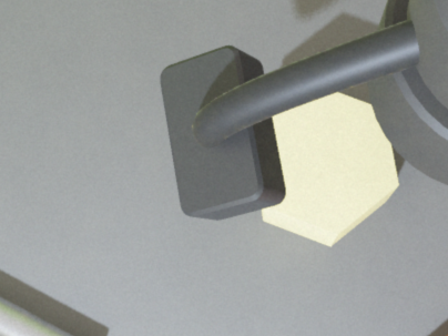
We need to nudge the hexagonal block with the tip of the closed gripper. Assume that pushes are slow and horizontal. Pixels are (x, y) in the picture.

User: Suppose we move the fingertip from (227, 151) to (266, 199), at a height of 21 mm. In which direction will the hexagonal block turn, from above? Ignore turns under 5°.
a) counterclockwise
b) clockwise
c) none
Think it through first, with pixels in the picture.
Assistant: In the picture, it goes mostly down.
The center of mass is at (321, 167).
The push's line passes left of the center of mass.
Pushing down, left of the center of mass, turns it counterclockwise.
Answer: a
